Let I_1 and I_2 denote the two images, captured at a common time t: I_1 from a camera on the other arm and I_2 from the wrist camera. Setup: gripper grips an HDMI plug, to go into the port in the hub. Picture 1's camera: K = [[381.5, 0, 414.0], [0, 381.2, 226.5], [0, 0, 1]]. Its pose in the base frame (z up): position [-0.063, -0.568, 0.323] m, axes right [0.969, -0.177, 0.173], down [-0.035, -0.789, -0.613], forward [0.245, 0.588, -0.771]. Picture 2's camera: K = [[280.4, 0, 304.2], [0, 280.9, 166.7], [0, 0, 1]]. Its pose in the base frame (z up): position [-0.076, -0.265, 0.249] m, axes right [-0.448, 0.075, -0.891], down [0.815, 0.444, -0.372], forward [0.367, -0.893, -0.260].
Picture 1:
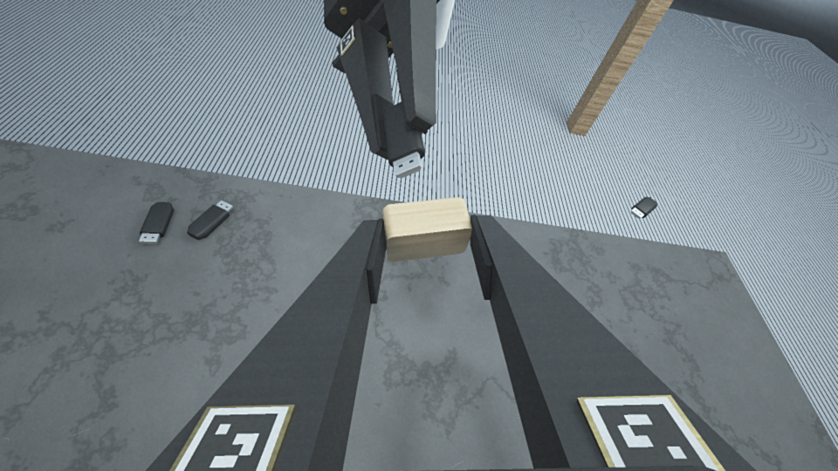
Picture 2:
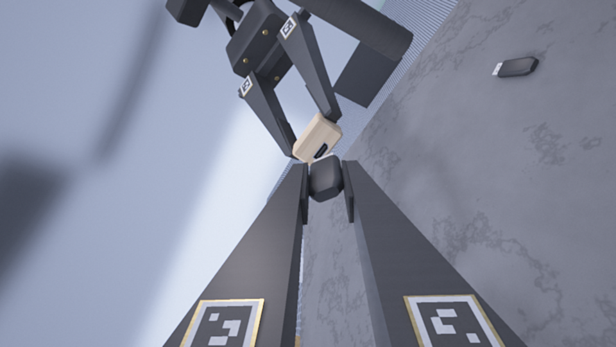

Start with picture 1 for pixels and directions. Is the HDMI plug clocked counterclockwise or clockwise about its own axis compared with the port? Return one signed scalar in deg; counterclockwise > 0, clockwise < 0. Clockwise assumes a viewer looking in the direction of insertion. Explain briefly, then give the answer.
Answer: Across its tip, its midline runs from [396, 177] to [421, 167]
Matched to the port, that would run from [395, 173] to [422, 171]
So it's rolled about 29° clockwise
Final answer: -29
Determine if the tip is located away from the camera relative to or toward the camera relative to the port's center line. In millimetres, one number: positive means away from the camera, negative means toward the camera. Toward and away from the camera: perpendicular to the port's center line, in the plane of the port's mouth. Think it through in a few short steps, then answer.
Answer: Picture 1: tip at [409, 172], port at [427, 219]
Picture 2: tip at [324, 159], port at [321, 151]
Let g be the gap along the axis, d the offset away from picture 1's camera, and s the offset to the right in picture 1
s ≈ -4.5 mm
In picture 1 it looks 24.9 mm out along the axis: 0.86 g - 0.51 d - 0.01 s = 24.9
In picture 2 it looks 5.0 mm out along the axis: 0.35 g + 0.72 d + 0.6 s = 5.0
Solving: g = 27.4 mm, d = -2.6 mm
Final answer: -2.6
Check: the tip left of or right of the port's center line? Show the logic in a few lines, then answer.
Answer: Tip at [409, 172], port at [427, 219]
Gap along the axis ≈ 27.4 mm
Pushed straight in, it lands at [417, 218]
Its miss has a component of 9.5 px left
Scale that way ≈ 2.12 px/mm
Offset = 9.5 / 2.12 = 4.5 mm
Final answer: Left
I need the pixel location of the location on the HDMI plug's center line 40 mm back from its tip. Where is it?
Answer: [400, 116]
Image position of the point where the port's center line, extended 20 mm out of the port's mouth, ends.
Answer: [420, 185]
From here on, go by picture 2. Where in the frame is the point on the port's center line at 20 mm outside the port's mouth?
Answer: [322, 161]
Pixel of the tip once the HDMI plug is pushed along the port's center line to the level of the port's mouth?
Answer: [323, 145]
